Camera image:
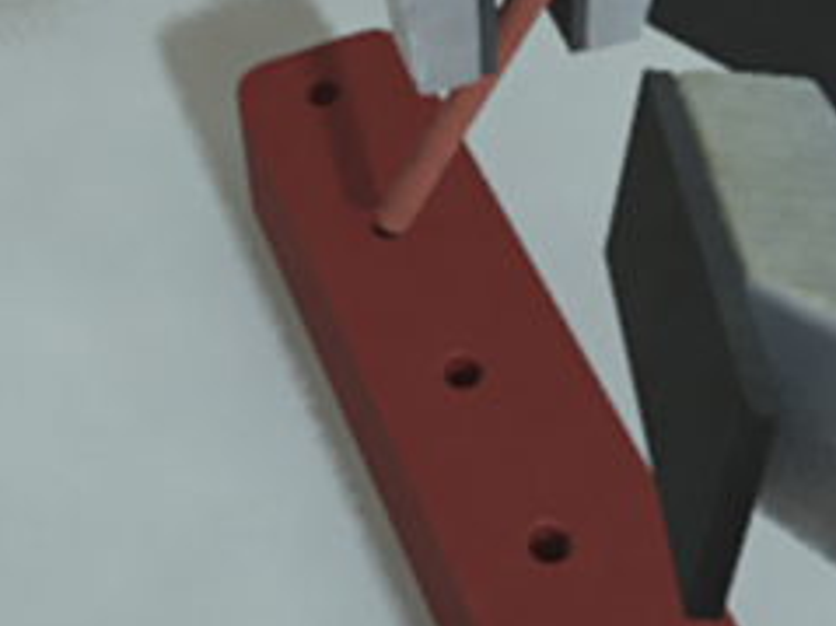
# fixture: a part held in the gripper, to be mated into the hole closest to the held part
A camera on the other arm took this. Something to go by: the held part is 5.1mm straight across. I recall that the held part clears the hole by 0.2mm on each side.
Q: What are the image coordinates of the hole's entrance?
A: [387, 221]

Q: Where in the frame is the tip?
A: [393, 218]

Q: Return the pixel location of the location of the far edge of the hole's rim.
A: [387, 207]

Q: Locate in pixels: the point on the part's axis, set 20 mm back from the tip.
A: [439, 143]

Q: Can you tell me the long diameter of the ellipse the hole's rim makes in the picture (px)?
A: 35

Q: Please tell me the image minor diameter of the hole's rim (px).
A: 29

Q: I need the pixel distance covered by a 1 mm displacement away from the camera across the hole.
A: 5.3

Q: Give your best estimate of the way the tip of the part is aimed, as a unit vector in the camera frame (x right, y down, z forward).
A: [-0.27, 0.61, 0.75]

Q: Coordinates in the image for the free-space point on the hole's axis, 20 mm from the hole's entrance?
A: [384, 142]

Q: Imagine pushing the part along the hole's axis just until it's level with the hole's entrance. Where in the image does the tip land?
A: [394, 248]

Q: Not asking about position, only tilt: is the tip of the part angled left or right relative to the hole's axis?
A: left

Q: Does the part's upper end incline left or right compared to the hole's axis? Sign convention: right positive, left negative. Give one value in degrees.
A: +20

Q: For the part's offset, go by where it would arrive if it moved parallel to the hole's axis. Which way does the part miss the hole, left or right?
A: right

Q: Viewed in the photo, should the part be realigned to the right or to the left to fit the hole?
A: Left

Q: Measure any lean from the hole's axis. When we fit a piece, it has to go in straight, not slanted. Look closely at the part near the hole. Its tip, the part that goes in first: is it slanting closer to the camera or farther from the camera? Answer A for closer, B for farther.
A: B

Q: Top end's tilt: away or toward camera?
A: toward

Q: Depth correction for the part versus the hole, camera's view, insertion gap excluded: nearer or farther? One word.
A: farther

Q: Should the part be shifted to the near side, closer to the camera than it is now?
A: No
